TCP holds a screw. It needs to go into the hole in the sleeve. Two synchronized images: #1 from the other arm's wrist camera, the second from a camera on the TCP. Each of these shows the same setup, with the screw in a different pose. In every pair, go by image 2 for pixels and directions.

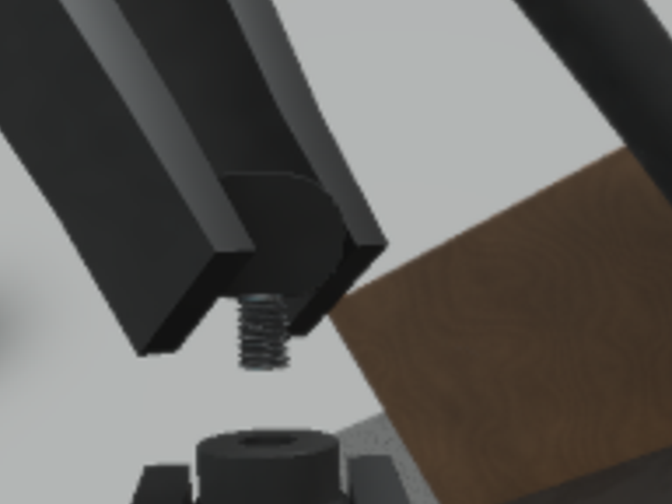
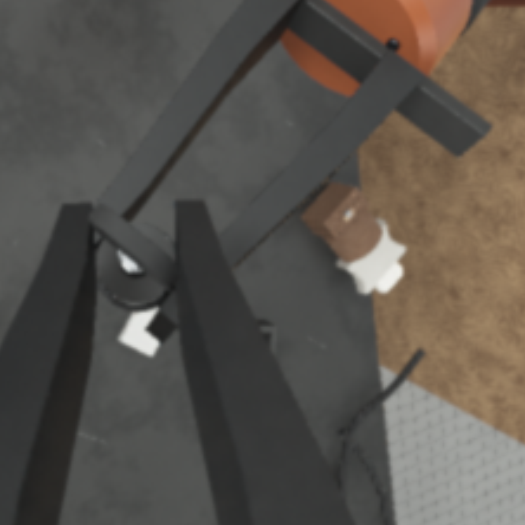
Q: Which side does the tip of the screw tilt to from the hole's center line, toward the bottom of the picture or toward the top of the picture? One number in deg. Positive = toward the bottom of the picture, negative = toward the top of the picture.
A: 0

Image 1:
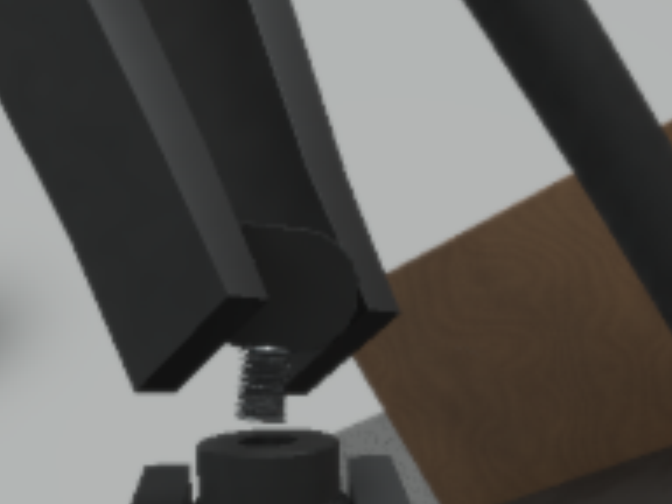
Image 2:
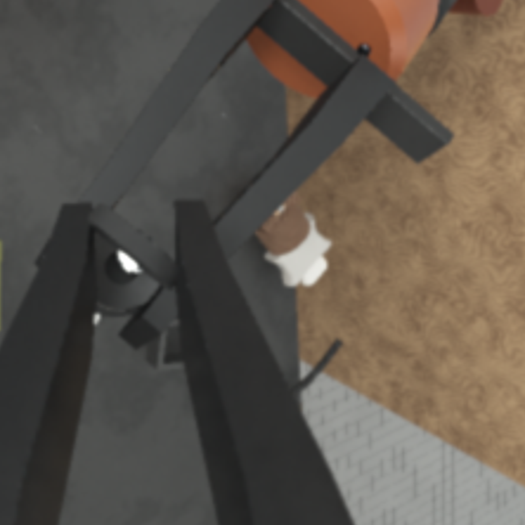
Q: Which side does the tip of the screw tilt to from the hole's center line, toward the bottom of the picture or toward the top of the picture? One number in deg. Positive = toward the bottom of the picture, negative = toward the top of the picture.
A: 1
